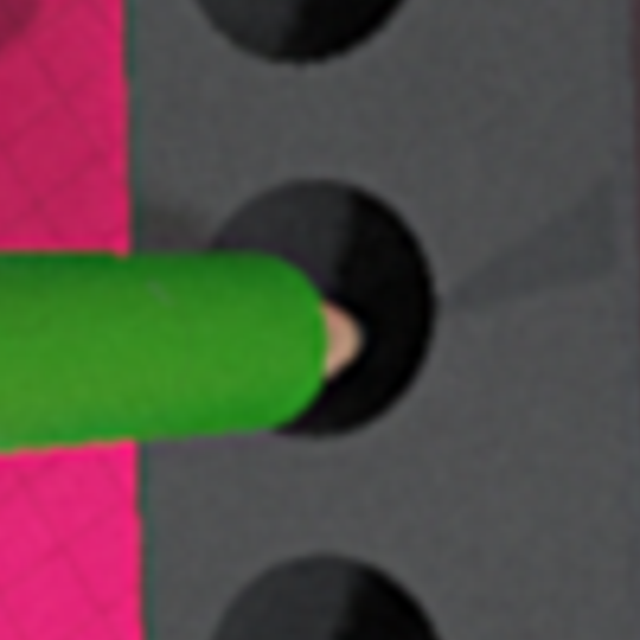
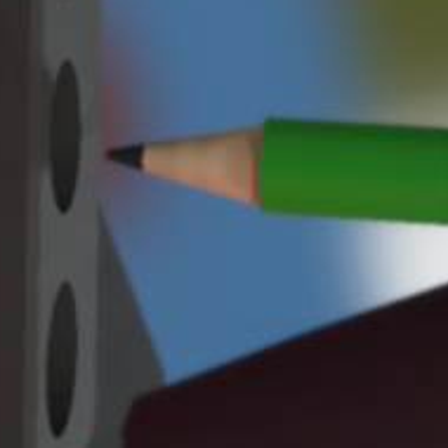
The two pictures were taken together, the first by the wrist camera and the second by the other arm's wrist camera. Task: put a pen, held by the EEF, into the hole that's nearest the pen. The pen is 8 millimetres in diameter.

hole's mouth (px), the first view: (313, 308)
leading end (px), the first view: (358, 336)
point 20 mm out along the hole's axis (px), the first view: (151, 295)
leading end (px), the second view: (107, 154)
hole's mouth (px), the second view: (66, 136)
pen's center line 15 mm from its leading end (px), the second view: (284, 166)
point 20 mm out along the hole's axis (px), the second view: (309, 141)
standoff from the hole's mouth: 2.9 mm
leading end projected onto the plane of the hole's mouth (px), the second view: (73, 153)
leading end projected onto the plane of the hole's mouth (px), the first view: (379, 338)

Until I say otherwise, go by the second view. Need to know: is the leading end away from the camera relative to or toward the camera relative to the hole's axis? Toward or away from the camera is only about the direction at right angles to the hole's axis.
away

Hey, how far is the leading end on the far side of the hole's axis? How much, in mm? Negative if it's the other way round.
3.4

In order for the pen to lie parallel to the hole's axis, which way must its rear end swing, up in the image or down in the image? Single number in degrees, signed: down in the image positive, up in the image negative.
-2

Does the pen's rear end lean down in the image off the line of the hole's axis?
yes

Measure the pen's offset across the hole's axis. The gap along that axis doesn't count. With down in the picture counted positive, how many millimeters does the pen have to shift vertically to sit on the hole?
-1.4 mm

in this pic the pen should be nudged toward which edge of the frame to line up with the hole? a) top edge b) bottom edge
a

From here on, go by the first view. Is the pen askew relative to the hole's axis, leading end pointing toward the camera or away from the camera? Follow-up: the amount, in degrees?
toward, 2°

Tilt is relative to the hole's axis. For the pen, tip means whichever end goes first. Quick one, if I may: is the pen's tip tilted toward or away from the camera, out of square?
Toward

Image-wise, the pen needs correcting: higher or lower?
Higher

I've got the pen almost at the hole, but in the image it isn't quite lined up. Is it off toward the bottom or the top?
bottom
